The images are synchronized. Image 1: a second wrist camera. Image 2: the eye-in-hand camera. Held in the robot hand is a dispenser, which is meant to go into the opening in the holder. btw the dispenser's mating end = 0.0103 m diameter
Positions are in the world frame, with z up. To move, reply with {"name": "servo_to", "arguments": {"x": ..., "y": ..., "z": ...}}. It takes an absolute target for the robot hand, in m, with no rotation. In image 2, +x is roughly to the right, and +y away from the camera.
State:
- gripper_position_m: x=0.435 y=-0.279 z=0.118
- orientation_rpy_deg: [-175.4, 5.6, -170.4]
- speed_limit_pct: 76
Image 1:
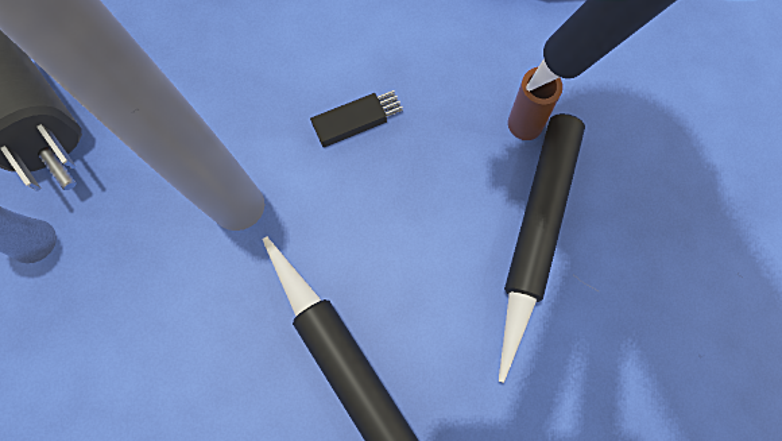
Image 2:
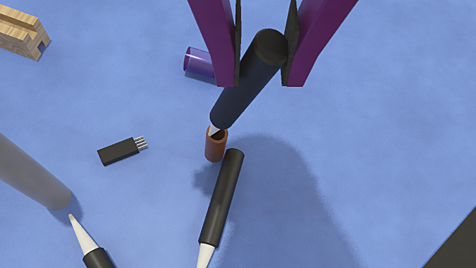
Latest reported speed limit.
76%
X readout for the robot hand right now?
0.435 m
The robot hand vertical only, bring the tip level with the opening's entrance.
{"name": "servo_to", "arguments": {"x": 0.435, "y": -0.279, "z": 0.117}}
